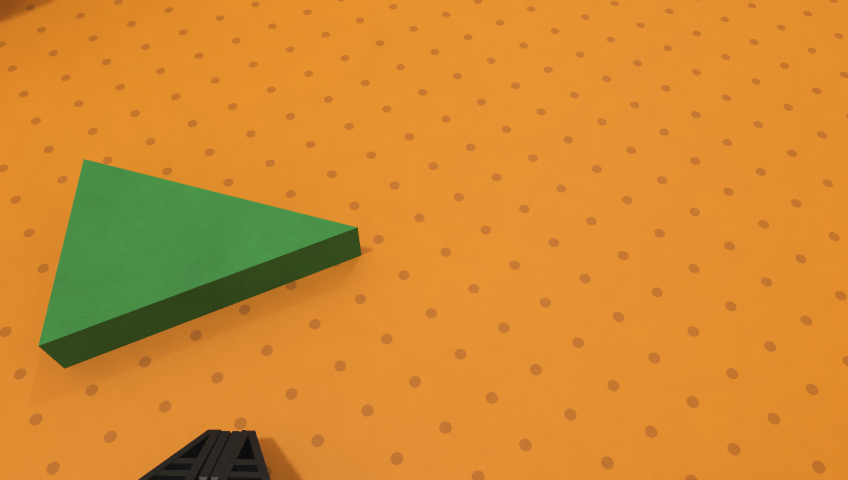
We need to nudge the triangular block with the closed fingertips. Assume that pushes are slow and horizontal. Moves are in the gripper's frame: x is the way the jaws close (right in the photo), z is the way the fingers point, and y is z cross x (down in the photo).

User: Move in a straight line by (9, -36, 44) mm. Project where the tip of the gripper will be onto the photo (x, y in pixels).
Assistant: (303, 240)

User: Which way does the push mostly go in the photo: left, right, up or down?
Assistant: up

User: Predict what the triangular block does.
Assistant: It slides, and turns counterclockwise by about 20° (seen from above).
